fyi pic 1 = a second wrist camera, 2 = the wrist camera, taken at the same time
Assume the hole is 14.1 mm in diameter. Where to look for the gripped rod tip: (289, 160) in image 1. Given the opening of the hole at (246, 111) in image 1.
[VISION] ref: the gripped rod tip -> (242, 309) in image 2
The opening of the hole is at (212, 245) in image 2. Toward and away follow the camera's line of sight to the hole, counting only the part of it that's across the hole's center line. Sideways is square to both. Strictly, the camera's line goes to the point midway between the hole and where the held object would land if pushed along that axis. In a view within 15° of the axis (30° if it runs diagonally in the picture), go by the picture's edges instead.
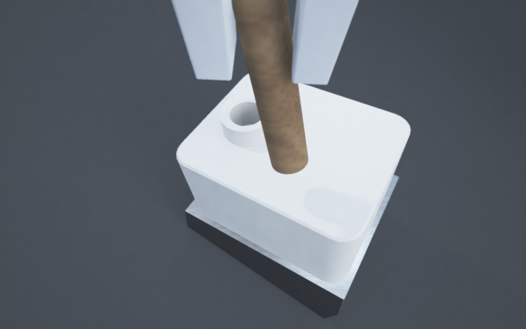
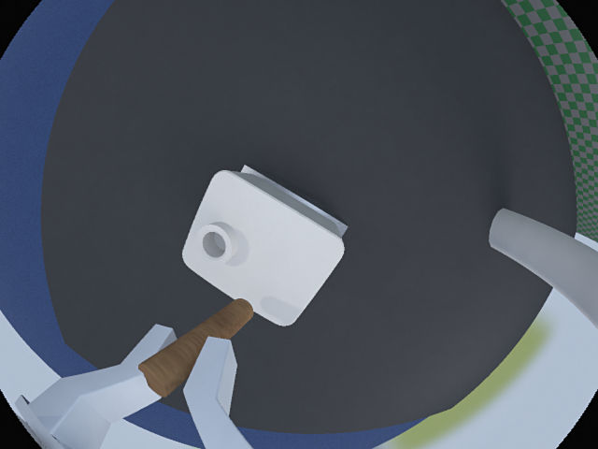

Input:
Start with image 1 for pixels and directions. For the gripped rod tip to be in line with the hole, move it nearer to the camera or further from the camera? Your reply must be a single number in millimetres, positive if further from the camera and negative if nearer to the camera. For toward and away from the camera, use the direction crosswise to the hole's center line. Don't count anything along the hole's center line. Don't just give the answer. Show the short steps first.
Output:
Image 1: leading end at (289, 160), hole at (246, 111)
Image 2: leading end at (242, 309), hole at (212, 245)
Let g be the gap along the axis, d the offset away from image 1's camera, and s the offset to the right in image 1
s ≈ 14.0 mm
In image 1 it looks -18.0 mm out along the axis: 0.72 g + 0.69 d - 0.05 s = -18.0
In image 2 it looks 35.6 mm across the axis (down is positive): -0.92 d + 0.39 s = 35.6
Solving: g = 7.4 mm, d = -32.8 mm
Answer: +32.8
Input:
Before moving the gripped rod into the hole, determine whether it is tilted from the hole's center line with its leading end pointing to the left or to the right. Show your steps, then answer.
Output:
Leading end at (289, 160)
30 mm back along its center line: (274, 82)
If it were straight, that would be at (288, 90)
The difference has a component of 12.4 px to the left
At about 3.78 px/mm, that's 12.4 / 3.78 = 3.3 mm
Its tail end leans asin(3.3 / 30) = 6° that way, so its leading end points to the right
Answer: right
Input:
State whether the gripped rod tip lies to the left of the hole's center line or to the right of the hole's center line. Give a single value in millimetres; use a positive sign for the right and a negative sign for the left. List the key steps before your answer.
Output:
Leading end at (289, 160), hole at (246, 111)
Gap along the axis ≈ 7.2 mm
Pushed straight in, it lands at (289, 173)
Its miss has a component of 37.2 px to the right
Scale that way ≈ 2.65 px/mm
Offset = 37.2 / 2.65 = 14.0 mm
Answer: +14.0
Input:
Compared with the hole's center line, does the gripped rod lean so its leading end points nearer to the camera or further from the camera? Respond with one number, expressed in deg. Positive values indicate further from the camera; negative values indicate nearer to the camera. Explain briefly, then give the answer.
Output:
If it were straight, the gripped rod would be seen about 38° from end-on
It's seen about 46° from end-on
Its tail end leans 46 - 38 = 8° further from the camera, so its leading end points nearer to the camera
Answer: -8
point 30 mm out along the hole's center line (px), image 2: (178, 265)
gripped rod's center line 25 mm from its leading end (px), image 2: (215, 331)
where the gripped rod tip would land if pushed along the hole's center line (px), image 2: (247, 302)
